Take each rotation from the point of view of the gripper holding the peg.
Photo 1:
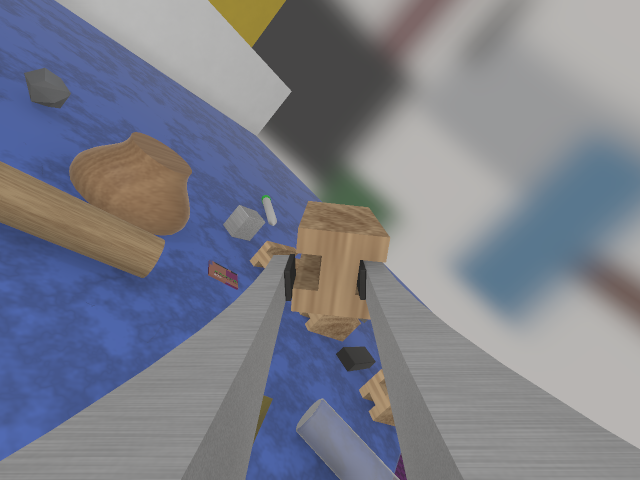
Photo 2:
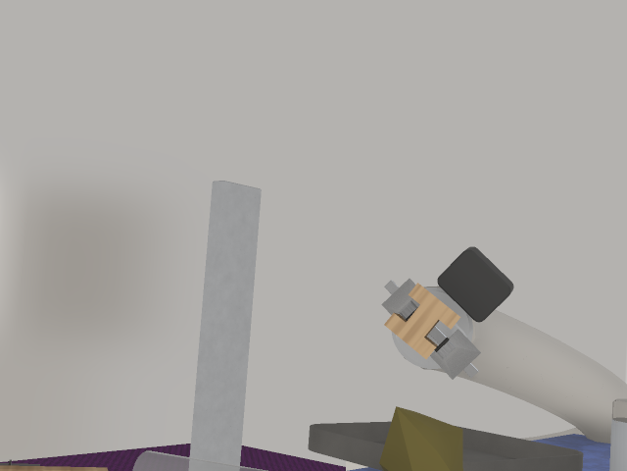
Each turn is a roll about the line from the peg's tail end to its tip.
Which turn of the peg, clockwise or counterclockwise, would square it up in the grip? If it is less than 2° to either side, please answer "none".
counterclockwise

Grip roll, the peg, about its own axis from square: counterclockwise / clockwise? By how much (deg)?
7.4° clockwise
